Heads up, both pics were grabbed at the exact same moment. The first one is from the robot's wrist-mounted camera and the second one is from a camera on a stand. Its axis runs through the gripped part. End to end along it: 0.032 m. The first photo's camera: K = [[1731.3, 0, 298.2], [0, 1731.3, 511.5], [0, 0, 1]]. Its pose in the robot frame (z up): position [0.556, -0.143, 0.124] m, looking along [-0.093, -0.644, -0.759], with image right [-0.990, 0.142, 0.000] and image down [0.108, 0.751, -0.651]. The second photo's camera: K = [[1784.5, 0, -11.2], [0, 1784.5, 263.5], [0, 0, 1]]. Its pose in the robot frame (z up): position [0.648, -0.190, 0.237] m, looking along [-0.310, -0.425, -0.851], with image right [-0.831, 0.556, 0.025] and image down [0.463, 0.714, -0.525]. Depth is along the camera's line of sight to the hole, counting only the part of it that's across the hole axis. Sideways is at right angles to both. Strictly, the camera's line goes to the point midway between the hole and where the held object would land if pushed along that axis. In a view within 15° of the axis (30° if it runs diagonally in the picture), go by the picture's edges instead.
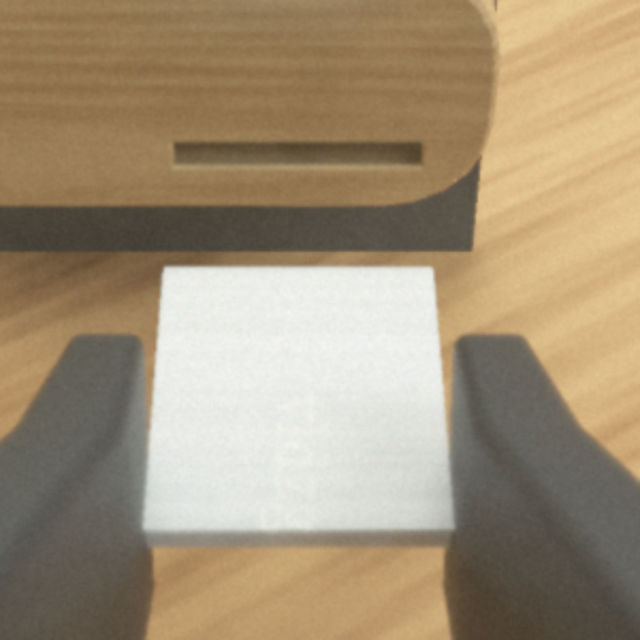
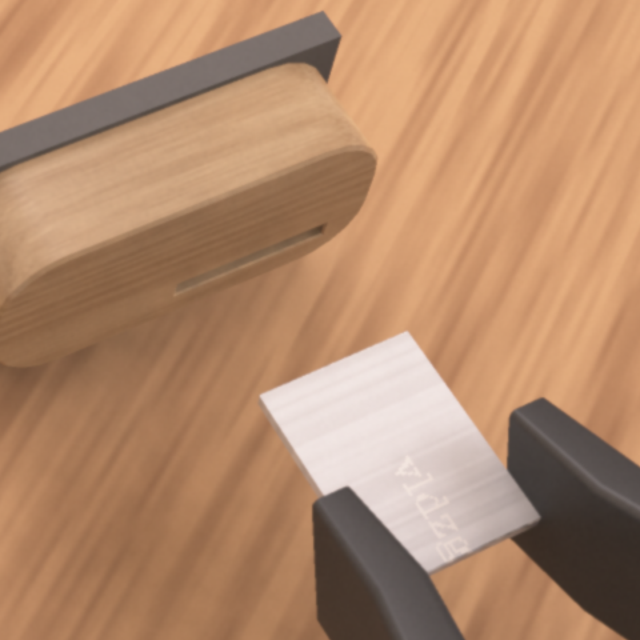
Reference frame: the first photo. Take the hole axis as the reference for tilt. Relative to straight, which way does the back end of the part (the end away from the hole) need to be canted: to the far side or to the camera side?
Far side

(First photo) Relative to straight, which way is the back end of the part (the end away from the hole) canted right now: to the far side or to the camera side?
Camera side

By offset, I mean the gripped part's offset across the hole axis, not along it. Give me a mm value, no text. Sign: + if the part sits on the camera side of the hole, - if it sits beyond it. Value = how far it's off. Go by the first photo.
3.3

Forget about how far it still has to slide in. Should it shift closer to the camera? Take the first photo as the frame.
No

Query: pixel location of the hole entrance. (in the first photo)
[297, 155]

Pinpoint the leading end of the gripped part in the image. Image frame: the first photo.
[298, 275]

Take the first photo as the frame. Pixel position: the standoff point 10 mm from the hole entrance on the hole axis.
[297, 220]

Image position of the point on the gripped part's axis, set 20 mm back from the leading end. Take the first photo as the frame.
[298, 431]

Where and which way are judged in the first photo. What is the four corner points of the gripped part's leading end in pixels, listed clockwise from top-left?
[164, 266], [432, 265], [430, 284], [165, 284]

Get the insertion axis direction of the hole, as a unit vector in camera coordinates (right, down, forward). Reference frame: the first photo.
[0.00, -0.76, 0.65]

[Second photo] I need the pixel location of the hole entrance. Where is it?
[251, 259]

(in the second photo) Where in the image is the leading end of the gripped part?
[332, 366]

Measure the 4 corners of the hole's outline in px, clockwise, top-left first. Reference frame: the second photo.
[178, 284], [325, 224], [322, 234], [175, 294]

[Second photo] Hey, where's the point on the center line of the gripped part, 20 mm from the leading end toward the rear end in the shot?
[412, 483]

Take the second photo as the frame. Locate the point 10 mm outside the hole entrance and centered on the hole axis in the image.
[286, 313]

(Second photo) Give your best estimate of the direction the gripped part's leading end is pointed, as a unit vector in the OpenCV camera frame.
[-0.43, -0.75, 0.50]

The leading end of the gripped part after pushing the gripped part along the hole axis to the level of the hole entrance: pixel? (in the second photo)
[254, 247]

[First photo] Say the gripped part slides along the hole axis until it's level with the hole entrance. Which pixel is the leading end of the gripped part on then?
[298, 128]
